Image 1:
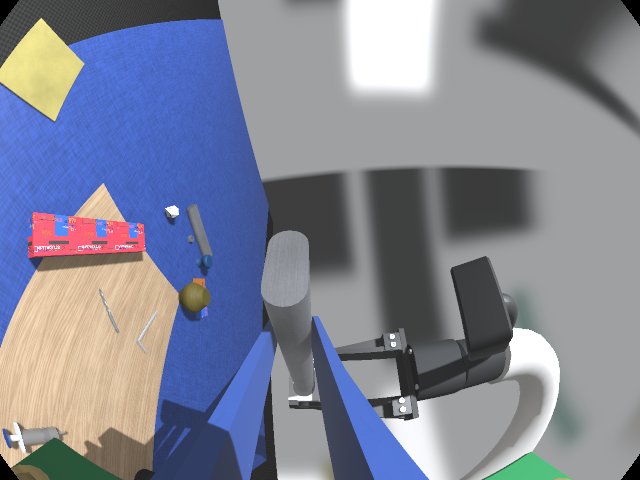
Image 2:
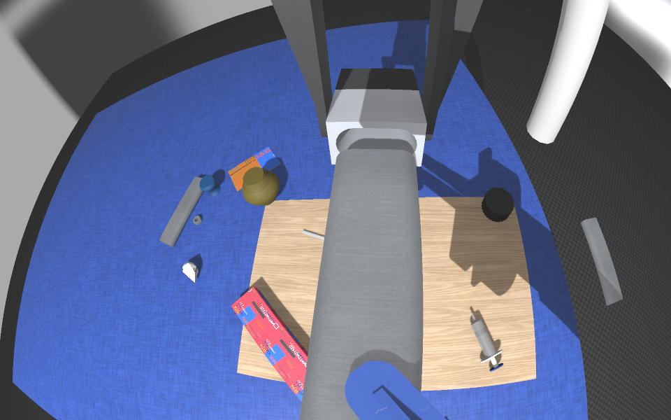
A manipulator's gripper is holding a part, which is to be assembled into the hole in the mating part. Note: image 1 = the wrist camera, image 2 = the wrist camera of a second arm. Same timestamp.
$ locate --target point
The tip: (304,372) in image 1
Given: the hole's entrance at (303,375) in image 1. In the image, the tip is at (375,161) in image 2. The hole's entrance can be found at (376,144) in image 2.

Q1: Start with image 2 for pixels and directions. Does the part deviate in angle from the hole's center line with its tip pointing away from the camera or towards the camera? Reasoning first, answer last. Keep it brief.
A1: Tip at (375,161)
50 mm back along its center line: (371,275)
If it were straight, that would be at (370,268)
The difference has a component of 6.8 px away from the camera
At about 1.47 px/mm, that's 6.8 / 1.47 = 4.6 mm
Its tail end leans asin(4.6 / 50) = 5° that way, so its tip points towards the camera
So: Towards
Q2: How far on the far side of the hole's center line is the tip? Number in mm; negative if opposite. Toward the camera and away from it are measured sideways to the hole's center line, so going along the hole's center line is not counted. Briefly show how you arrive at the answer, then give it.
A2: Image 2: tip at (375,161), hole at (376,144)
Image 1: tip at (304,372), hole at (303,375)
Let g be the gap along the axis, d the offset away from image 2's camera, and s the offset to the right in image 2
s ≈ 0.0 mm
In image 2 it looks 7.2 mm out along the axis: 0.6 g + 0.8 d = 7.2
In image 1 it looks -0.4 mm across the axis (right is positive): -0.99 d + 0.14 s = -0.4
Solving: g = 11.5 mm, d = 0.4 mm
So: 0.4
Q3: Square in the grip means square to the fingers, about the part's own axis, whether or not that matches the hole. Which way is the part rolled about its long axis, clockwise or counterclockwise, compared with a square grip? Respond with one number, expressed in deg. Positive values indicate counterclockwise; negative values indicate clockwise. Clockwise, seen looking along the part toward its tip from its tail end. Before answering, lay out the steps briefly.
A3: Across its tip, its midline runs from (336,161) to (414,163)
Square in the fingers, that would run from (336,161) to (414,163)
So it's rolled about 0°
So: 0
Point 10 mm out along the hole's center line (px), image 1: (304,372)
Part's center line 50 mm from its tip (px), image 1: (300,351)
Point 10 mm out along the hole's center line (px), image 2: (375,158)
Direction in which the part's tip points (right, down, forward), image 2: [0.10, -0.83, 0.54]
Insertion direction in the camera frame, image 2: [0.11, -0.78, 0.62]
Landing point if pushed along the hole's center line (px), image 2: (376,145)
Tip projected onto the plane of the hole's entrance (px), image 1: (303,375)
